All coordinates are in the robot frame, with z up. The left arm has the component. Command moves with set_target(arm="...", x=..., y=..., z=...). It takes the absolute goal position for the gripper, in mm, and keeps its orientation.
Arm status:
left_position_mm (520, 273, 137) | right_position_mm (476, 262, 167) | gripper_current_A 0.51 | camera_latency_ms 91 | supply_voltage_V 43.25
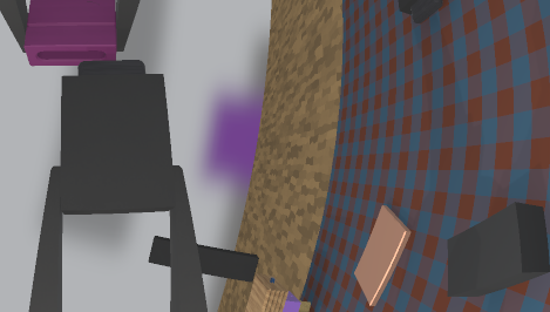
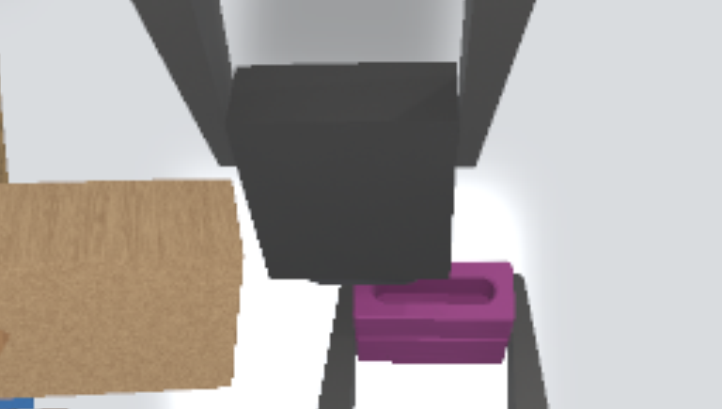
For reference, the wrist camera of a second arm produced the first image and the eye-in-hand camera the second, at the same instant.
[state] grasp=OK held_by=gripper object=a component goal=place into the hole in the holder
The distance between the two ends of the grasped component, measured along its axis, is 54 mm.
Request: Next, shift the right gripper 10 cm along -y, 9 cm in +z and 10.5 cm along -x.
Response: set_target(arm="right", x=371, y=162, z=257)
